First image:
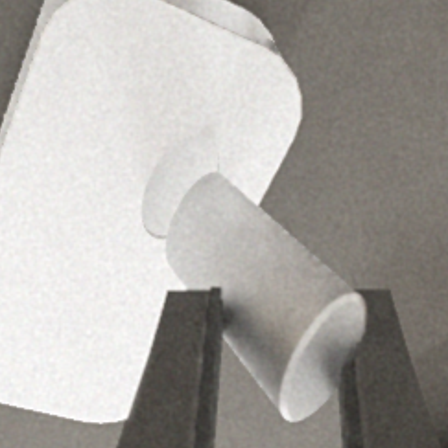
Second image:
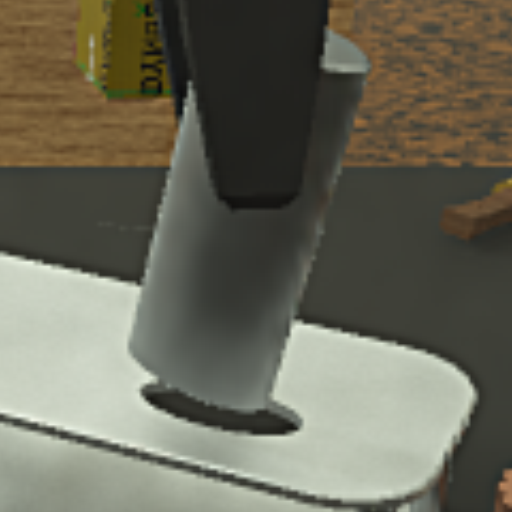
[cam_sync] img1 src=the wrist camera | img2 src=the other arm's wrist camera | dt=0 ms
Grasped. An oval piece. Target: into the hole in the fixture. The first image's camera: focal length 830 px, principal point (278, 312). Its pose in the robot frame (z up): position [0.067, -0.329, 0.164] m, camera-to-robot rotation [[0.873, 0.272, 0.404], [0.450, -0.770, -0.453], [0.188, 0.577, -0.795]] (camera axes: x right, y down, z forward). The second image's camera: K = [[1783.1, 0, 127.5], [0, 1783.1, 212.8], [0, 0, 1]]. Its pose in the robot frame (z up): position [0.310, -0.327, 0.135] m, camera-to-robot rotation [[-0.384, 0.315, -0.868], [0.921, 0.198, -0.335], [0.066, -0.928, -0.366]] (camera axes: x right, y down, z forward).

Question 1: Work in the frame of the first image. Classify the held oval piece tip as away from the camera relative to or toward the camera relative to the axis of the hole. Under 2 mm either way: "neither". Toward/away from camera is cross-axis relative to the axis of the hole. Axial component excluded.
away

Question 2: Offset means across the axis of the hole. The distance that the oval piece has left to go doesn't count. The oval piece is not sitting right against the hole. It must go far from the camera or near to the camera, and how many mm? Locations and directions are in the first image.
Near to the camera, by 4.1 mm.

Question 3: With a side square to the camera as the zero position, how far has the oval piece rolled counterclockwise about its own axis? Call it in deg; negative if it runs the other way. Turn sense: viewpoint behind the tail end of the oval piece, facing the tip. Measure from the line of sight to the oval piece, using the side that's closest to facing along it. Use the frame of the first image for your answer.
26

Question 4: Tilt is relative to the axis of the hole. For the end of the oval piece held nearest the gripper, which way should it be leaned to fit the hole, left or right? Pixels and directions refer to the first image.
left

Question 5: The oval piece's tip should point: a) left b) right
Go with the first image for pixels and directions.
b

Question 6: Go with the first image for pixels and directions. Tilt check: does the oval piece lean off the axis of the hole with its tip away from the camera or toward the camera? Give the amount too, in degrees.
away, 4°

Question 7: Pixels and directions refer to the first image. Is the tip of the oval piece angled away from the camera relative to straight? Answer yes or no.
yes

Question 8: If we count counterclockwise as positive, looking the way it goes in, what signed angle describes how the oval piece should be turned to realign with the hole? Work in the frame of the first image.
2°

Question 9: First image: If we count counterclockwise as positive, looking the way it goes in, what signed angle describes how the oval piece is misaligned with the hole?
-2°

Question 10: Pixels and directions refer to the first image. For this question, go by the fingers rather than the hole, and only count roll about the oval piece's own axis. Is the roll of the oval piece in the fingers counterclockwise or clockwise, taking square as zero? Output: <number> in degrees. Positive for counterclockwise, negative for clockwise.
-28

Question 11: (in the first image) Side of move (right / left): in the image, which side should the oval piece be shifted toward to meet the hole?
Left
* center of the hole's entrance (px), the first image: (179, 189)
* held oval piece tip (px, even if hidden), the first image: (195, 221)
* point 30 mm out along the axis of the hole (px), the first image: (197, 277)
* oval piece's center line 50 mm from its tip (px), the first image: (318, 354)
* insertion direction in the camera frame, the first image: [-0.19, -0.58, 0.79]
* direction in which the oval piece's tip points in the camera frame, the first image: [-0.41, -0.45, 0.79]
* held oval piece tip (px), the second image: (196, 376)
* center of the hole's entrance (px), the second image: (220, 406)
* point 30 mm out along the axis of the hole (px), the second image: (241, 196)
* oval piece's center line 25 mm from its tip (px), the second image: (238, 222)
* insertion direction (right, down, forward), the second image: [-0.07, 0.93, 0.37]
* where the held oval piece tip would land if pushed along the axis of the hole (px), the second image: (193, 413)
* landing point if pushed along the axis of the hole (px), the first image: (192, 207)

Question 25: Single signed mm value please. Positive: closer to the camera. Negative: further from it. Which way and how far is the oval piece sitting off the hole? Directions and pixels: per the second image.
2.7

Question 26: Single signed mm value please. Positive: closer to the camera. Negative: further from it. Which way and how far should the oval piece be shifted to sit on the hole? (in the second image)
-2.7
